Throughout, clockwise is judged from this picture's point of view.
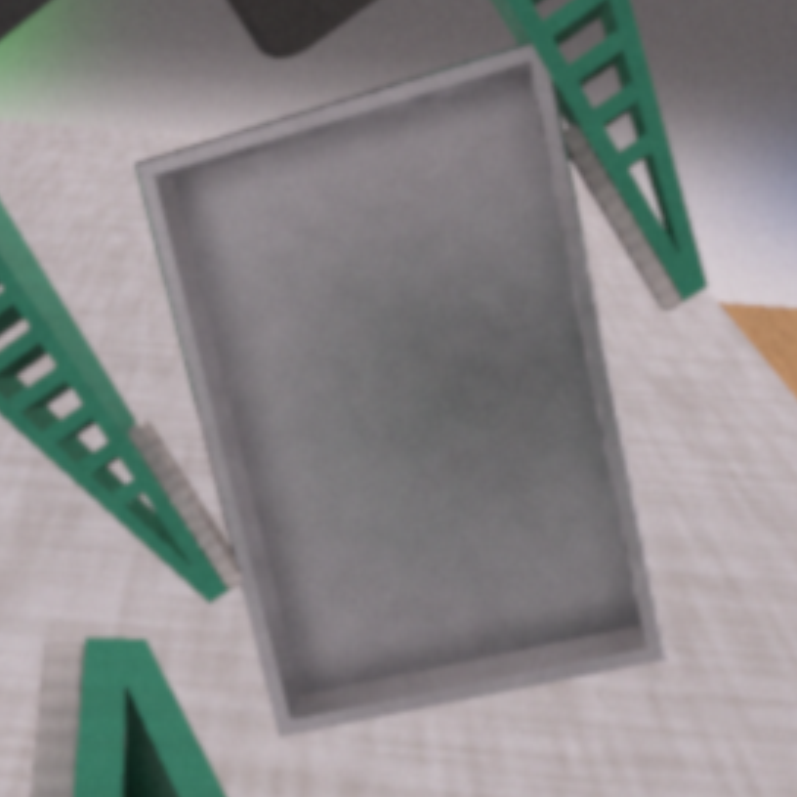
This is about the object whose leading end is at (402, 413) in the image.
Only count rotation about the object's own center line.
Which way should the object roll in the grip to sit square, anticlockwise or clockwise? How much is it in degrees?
anticlockwise, 19°

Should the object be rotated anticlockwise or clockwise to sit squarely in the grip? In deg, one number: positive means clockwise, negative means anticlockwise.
-19
